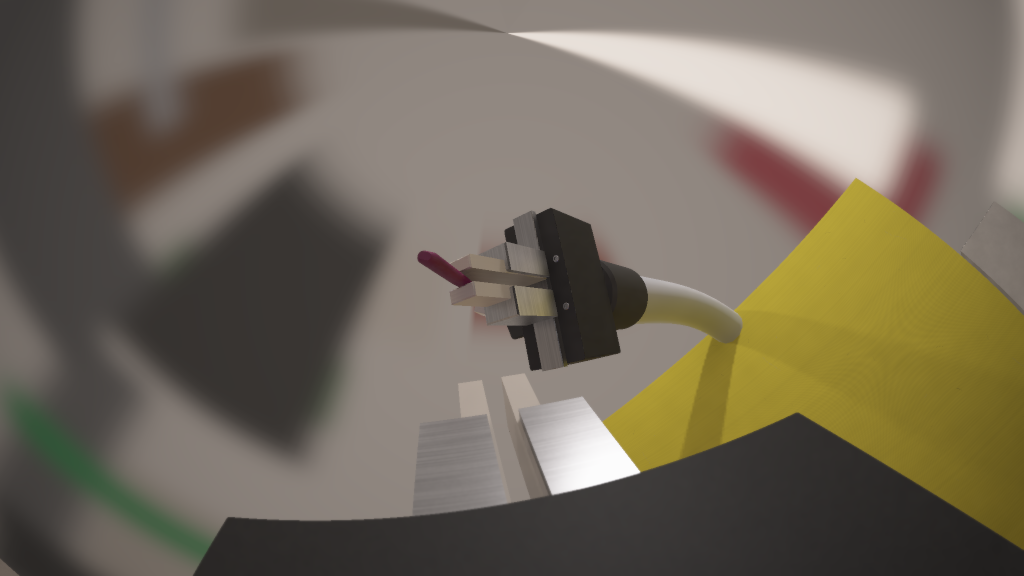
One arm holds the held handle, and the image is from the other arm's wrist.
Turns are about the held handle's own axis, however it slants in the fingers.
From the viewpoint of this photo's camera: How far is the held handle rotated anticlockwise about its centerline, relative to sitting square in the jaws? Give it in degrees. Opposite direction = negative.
-25

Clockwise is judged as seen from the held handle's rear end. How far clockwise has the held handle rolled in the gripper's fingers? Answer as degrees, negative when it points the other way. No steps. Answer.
-25

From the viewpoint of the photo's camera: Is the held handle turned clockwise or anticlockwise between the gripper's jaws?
clockwise

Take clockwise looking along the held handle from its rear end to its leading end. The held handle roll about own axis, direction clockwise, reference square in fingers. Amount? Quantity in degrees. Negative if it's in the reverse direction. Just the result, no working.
-25
